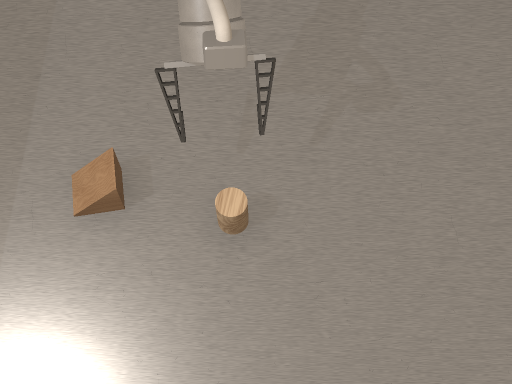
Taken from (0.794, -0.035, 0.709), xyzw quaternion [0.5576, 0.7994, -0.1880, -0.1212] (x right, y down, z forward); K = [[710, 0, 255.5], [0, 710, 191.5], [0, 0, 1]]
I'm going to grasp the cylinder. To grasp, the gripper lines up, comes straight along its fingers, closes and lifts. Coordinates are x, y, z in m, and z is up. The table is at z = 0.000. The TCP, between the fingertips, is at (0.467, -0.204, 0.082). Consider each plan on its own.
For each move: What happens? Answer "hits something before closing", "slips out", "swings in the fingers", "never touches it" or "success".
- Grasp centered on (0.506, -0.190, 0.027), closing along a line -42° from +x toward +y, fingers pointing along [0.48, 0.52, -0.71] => slips out
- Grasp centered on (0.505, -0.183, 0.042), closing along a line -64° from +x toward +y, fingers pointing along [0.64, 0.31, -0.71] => slips out
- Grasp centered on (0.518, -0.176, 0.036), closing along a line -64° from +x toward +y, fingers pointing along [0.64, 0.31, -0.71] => success
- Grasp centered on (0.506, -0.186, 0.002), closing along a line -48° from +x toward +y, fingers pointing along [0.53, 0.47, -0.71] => hits something before closing
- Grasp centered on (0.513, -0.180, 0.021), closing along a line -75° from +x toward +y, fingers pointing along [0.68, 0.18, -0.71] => success
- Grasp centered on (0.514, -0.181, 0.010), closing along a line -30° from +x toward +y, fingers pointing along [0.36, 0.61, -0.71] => success
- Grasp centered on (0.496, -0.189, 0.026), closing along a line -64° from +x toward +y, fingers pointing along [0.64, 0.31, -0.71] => never touches it
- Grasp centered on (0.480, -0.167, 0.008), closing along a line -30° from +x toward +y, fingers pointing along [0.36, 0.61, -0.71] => hits something before closing
